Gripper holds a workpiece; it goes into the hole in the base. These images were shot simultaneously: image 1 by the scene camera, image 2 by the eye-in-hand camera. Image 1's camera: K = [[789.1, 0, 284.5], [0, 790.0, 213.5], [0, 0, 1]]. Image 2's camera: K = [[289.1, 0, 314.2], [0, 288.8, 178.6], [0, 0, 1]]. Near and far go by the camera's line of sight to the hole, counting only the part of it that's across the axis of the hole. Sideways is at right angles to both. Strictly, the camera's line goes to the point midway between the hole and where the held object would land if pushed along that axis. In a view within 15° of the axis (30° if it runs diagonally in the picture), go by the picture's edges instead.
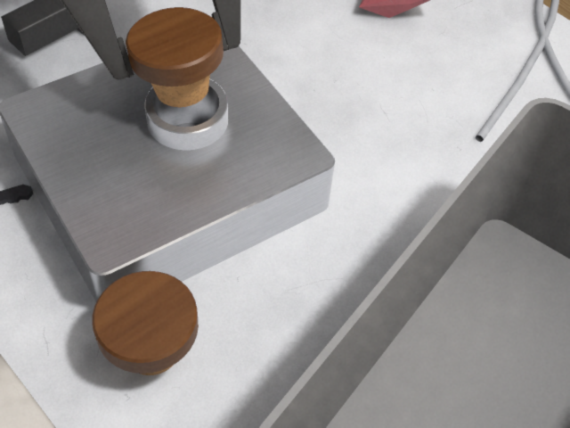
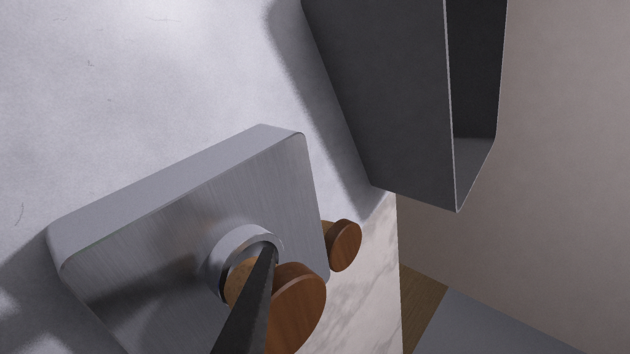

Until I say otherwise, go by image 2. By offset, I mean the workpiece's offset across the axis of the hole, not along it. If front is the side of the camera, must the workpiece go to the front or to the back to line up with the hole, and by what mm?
To the back, 2.9 mm.
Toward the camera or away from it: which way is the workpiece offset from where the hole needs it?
Toward
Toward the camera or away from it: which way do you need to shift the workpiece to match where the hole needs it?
Away
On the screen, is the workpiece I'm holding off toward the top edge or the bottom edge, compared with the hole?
bottom
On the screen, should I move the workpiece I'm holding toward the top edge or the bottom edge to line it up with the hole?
top
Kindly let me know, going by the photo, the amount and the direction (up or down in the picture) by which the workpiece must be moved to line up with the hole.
Up, 4.8 mm
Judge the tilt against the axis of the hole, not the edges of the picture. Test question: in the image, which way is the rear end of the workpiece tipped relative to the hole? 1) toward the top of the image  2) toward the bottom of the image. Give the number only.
2
